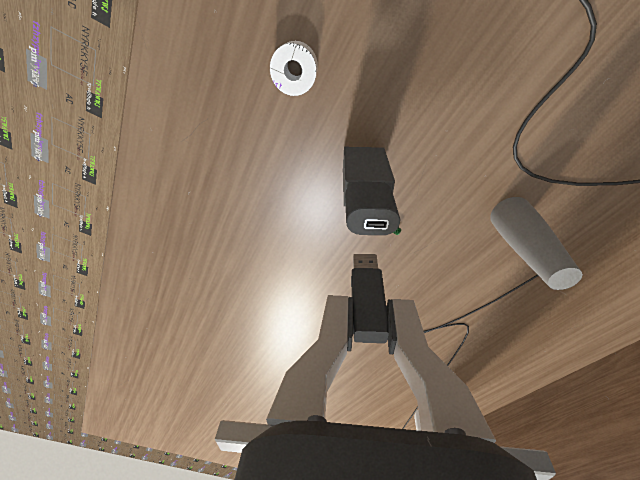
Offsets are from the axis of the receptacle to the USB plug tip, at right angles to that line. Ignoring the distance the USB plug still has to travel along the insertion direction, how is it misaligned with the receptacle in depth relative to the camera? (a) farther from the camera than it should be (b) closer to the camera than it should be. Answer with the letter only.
b
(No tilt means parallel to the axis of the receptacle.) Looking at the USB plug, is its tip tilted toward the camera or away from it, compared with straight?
toward
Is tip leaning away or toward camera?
toward
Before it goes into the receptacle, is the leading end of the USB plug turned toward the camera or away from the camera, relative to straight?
toward
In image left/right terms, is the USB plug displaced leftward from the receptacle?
Yes
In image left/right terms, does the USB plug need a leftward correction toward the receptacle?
No
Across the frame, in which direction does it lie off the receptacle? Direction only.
left
